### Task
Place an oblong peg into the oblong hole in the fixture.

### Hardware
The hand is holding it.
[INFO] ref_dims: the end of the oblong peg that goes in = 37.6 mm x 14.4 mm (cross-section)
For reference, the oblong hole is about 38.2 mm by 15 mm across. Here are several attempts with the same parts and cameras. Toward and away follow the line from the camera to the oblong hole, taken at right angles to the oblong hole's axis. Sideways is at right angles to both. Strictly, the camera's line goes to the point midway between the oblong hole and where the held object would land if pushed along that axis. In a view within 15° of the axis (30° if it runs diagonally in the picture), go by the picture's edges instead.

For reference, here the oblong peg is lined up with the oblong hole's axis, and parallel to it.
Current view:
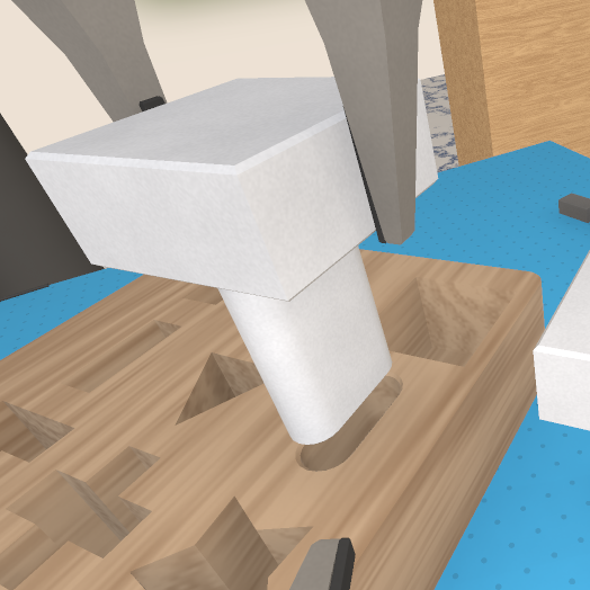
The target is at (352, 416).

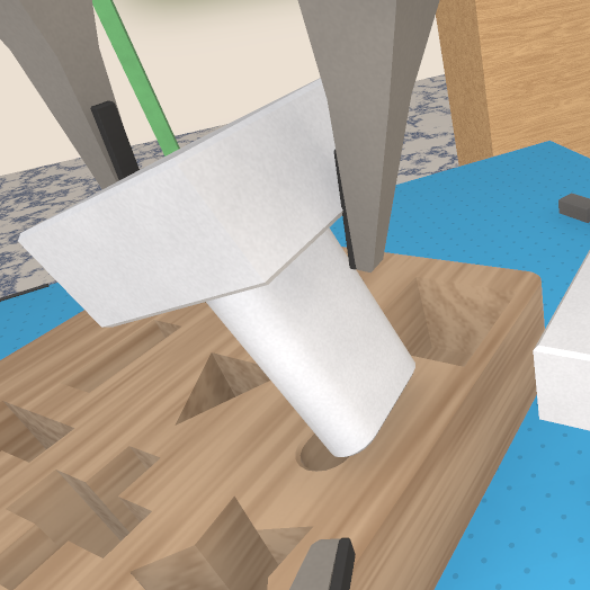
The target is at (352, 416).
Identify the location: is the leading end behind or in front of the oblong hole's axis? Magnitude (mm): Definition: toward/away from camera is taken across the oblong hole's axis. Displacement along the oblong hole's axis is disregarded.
in front, 5.5 mm
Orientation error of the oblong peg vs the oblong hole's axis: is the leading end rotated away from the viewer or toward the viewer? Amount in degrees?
toward, 11°
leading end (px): (377, 406)
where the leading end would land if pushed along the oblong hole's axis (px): (381, 419)

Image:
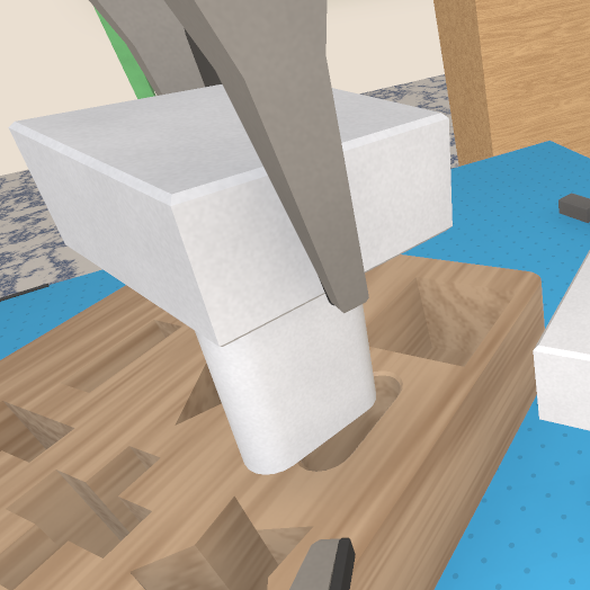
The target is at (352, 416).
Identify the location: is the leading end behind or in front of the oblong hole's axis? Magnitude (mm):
in front, 9.0 mm
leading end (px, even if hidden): (315, 426)
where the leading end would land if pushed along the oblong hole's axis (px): (326, 451)

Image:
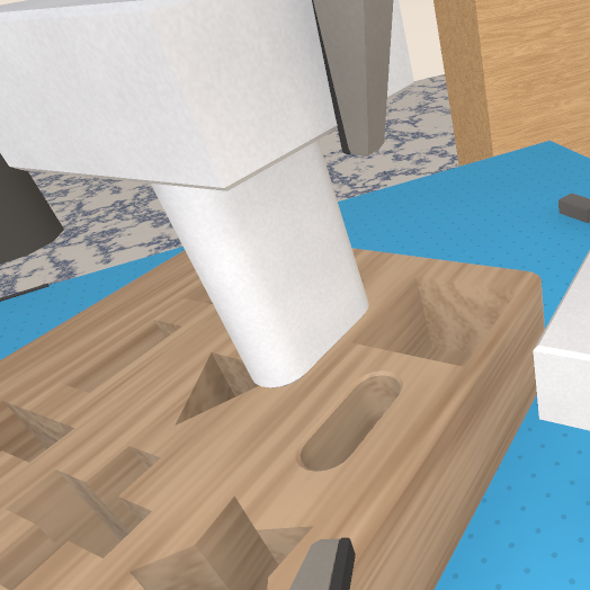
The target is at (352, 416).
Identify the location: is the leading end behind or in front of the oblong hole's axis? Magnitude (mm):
in front, 1.3 mm
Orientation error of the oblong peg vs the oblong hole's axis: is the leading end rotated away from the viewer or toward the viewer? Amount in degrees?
away, 1°
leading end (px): (315, 340)
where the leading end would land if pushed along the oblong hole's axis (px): (347, 421)

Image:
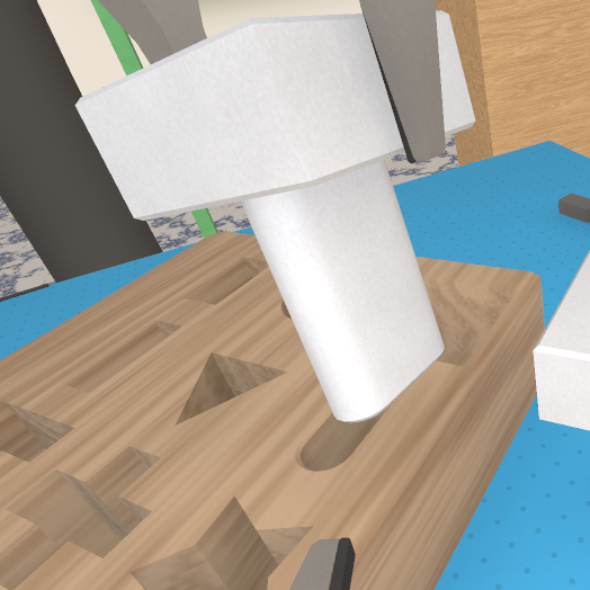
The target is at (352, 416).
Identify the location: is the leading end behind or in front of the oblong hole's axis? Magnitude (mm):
in front, 13.6 mm
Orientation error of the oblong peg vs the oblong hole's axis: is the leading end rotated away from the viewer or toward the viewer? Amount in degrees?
toward, 15°
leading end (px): (394, 381)
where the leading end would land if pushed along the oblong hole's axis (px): (409, 431)

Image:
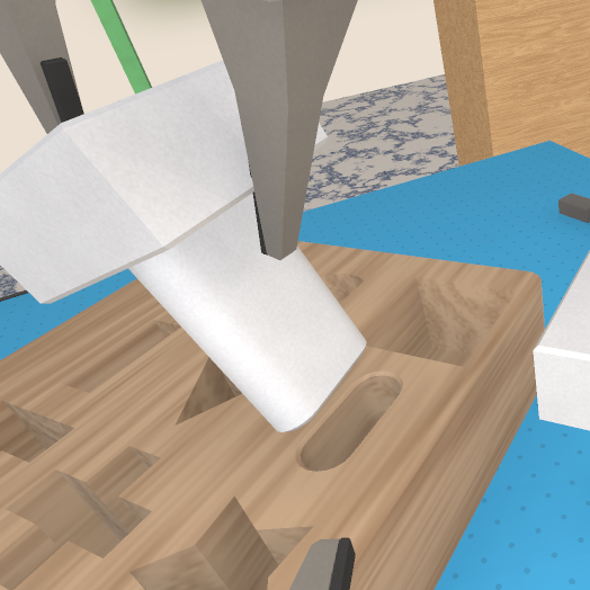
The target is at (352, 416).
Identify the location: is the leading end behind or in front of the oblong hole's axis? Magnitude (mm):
behind, 4.7 mm
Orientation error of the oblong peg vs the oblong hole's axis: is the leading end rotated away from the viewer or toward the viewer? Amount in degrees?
toward, 14°
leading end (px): (326, 384)
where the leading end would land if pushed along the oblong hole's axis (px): (336, 411)

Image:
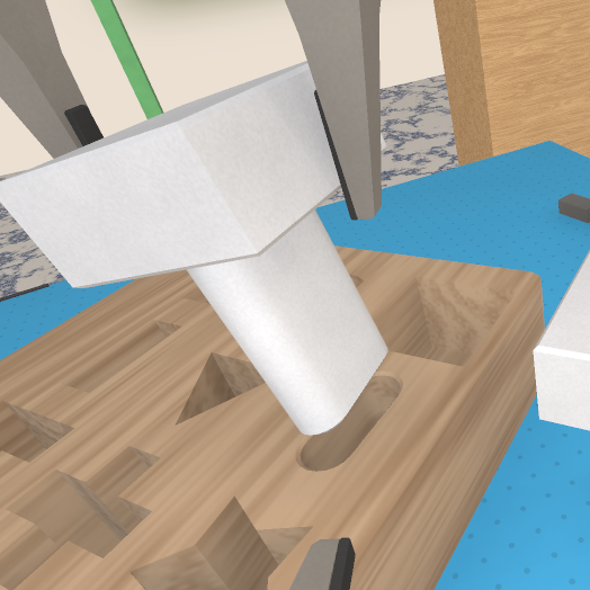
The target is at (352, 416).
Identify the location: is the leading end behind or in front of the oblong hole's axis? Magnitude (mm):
behind, 1.5 mm
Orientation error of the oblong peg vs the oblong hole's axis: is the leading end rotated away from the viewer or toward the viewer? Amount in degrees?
toward, 8°
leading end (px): (347, 388)
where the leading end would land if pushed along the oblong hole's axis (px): (356, 411)
